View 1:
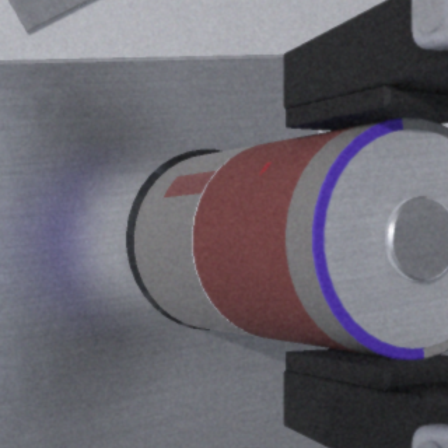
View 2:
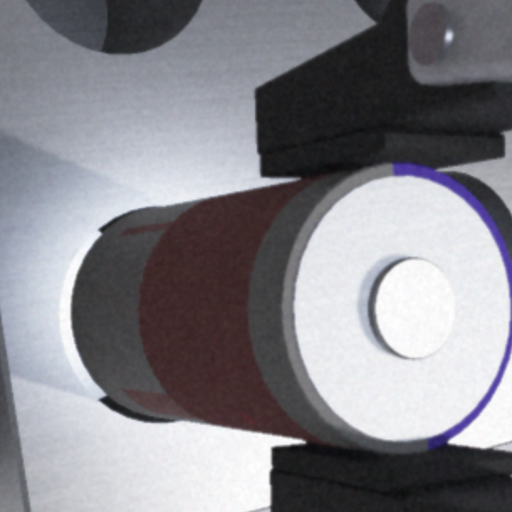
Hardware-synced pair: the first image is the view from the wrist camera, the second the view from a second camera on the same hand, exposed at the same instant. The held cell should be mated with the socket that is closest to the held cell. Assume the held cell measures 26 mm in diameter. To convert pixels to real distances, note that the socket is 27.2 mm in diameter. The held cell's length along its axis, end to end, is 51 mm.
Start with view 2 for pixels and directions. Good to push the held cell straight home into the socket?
Yes. It's lined up and straight, so push it straight in.
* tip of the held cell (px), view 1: (215, 241)
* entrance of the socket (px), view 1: (211, 239)
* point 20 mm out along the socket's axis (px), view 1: (276, 238)
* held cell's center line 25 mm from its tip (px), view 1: (299, 240)
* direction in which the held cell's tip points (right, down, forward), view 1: [-0.50, 0.00, 0.86]
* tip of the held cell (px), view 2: (168, 312)
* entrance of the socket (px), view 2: (164, 314)
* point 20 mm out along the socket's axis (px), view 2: (240, 314)
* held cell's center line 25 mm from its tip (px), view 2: (268, 310)
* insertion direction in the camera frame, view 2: [-0.50, 0.00, 0.86]
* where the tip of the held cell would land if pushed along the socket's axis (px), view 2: (163, 312)
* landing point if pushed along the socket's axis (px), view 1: (211, 241)
